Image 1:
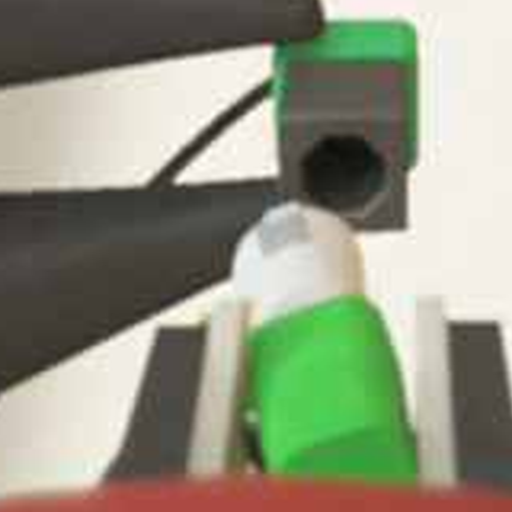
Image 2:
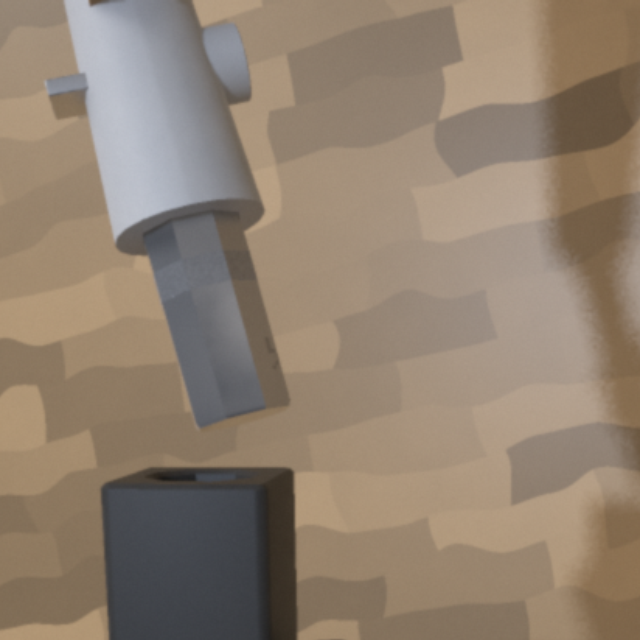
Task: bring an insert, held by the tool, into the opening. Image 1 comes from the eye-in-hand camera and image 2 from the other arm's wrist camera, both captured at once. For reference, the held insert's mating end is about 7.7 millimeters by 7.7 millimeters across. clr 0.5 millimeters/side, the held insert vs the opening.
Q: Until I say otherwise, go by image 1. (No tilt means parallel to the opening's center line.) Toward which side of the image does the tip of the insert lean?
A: Left
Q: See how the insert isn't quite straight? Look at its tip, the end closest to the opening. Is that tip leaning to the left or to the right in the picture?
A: Left
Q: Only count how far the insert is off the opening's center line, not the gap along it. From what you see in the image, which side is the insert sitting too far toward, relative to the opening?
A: The left
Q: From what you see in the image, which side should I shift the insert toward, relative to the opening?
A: The right
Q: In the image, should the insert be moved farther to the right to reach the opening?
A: Yes
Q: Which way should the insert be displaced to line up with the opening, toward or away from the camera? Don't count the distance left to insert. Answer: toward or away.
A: toward
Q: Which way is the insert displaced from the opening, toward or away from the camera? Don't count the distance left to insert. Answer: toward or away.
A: away
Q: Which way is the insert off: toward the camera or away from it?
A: Away from the camera, 5.4 mm.
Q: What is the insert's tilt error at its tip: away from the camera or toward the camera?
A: The tip is off by 16° away from the camera.
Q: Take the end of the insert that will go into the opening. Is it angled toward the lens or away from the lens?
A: Away from the lens
